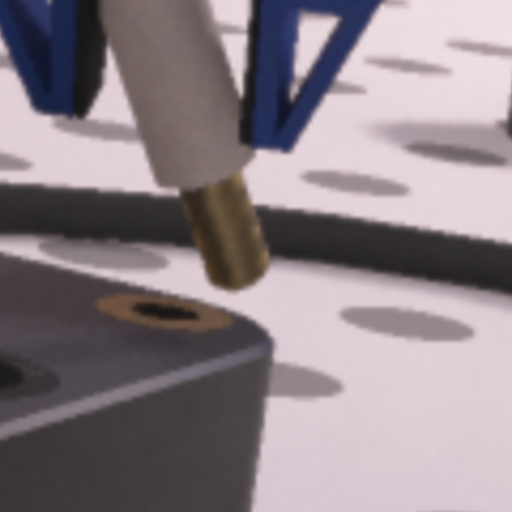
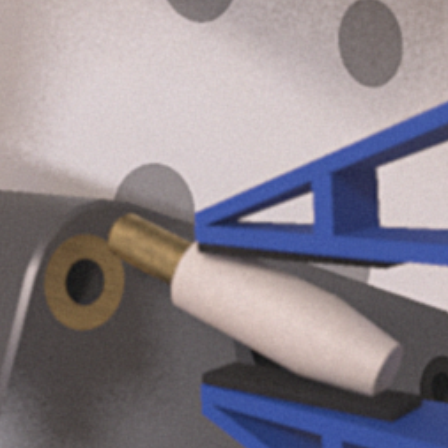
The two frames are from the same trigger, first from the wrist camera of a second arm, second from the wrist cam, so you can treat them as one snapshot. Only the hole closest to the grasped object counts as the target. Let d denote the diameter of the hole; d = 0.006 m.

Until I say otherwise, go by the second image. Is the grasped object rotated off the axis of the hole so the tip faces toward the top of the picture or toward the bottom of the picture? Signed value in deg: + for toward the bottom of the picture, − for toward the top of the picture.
-16
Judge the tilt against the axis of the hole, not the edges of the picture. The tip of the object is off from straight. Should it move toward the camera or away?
away
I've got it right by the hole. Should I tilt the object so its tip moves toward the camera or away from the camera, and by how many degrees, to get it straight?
Tip away from the camera, 22°
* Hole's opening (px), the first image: x=164, y=312
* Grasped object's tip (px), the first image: x=242, y=280
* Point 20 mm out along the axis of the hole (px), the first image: x=194, y=80
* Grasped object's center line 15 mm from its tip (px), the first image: x=191, y=121
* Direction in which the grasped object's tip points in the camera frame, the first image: [0.28, 0.84, 0.47]
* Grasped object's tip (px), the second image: x=118, y=231
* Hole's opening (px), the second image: x=84, y=281
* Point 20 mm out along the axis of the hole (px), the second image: x=194, y=307
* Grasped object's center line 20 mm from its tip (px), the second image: x=267, y=309
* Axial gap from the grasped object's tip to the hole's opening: 4.3 mm
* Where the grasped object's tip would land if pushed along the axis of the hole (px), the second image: x=97, y=228
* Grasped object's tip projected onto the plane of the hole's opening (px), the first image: x=235, y=329
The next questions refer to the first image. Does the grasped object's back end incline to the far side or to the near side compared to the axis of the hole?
Near side
